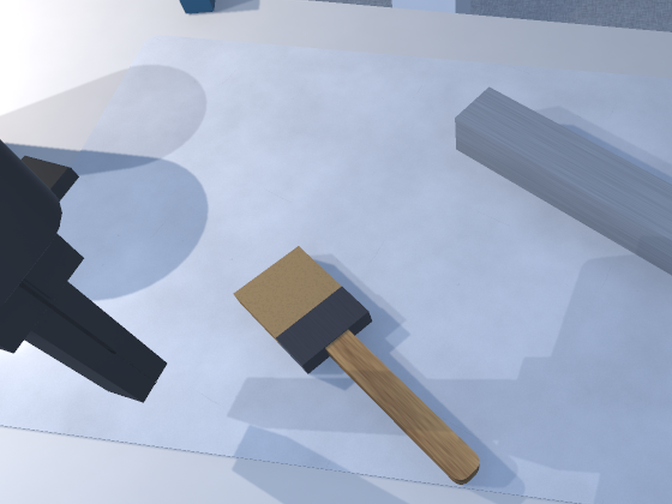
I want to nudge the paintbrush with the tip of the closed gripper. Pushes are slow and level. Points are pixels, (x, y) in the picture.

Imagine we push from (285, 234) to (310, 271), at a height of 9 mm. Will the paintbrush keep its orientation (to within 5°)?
Yes.
